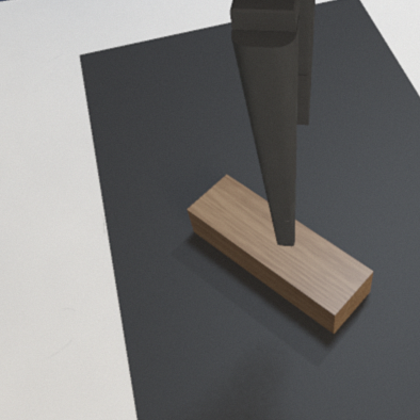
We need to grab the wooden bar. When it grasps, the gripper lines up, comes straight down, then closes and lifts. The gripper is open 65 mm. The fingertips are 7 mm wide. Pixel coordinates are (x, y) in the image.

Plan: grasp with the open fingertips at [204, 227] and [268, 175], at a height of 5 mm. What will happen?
A finger hits the wooden bar on the way in.
